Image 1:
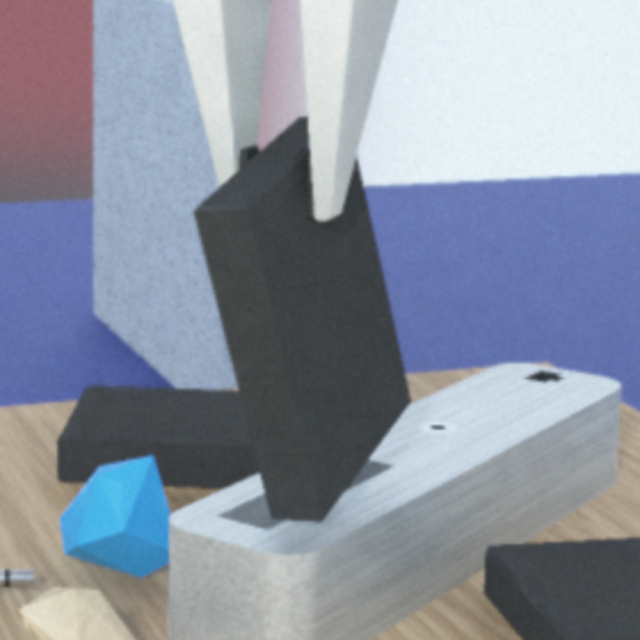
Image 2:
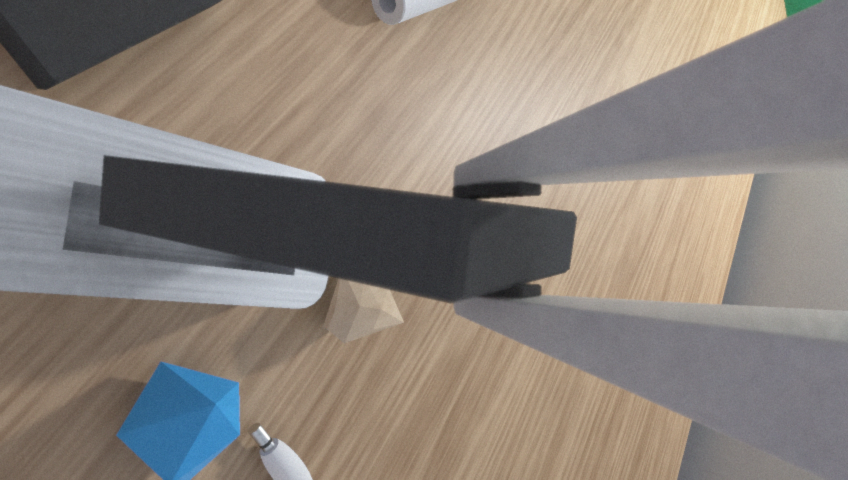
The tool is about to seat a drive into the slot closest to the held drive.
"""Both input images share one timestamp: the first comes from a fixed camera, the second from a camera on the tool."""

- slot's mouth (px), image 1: (309, 490)
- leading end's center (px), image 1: (345, 461)
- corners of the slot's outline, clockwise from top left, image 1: (215, 516), (346, 454), (396, 465), (267, 530)
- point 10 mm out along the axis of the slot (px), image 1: (310, 451)
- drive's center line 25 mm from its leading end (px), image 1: (324, 371)
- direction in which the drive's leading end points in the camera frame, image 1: [0.24, 0.92, 0.31]
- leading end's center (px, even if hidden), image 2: (215, 196)
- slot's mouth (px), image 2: (200, 235)
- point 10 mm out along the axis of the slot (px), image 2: (219, 234)
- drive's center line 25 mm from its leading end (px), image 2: (292, 208)
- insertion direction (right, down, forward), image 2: [-0.74, 0.00, 0.68]
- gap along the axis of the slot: 9.0 mm
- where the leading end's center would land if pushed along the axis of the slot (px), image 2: (198, 198)
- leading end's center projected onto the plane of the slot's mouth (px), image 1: (344, 496)
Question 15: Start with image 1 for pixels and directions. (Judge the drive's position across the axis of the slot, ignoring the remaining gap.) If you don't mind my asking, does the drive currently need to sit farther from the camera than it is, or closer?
farther
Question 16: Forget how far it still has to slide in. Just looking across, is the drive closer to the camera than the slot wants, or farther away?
closer
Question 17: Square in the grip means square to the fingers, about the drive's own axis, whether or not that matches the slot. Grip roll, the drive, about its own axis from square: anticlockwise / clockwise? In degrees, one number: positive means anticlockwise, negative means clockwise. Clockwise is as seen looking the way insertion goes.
1
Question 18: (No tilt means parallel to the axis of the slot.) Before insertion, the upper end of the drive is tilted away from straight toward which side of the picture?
Left
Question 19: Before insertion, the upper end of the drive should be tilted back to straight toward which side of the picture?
Right
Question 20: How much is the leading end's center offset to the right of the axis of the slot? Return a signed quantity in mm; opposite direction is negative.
8.7
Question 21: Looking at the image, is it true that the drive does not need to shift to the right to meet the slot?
Yes
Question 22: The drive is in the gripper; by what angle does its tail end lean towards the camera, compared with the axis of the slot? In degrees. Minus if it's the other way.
9
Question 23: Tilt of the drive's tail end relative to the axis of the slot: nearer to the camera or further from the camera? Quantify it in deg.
9 degrees nearer
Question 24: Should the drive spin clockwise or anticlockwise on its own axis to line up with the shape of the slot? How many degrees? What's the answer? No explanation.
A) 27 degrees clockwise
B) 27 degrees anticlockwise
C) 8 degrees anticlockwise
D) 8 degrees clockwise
D
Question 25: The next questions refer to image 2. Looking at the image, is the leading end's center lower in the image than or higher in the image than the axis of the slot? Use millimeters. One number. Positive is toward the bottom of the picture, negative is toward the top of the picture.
-9.4
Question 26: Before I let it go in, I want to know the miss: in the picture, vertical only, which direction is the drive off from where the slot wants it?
Up
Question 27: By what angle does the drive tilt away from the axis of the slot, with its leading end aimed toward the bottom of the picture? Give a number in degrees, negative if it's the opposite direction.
-10
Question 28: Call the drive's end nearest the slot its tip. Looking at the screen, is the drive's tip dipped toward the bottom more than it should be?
No
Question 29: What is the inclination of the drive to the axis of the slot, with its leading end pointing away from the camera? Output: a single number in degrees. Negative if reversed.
-13
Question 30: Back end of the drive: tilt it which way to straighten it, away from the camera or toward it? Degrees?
Toward the camera, 13°
